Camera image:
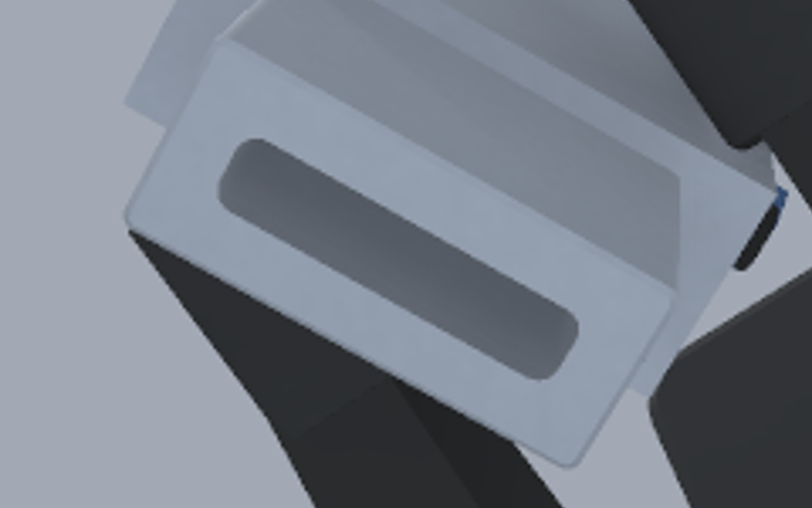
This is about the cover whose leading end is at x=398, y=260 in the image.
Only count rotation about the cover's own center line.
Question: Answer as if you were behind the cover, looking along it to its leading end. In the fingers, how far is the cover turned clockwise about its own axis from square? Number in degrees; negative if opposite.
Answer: 25
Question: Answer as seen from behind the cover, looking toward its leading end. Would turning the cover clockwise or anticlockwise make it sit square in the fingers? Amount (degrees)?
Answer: anticlockwise, 25°
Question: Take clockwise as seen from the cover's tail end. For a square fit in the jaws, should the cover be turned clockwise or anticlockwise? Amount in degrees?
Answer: anticlockwise, 25°
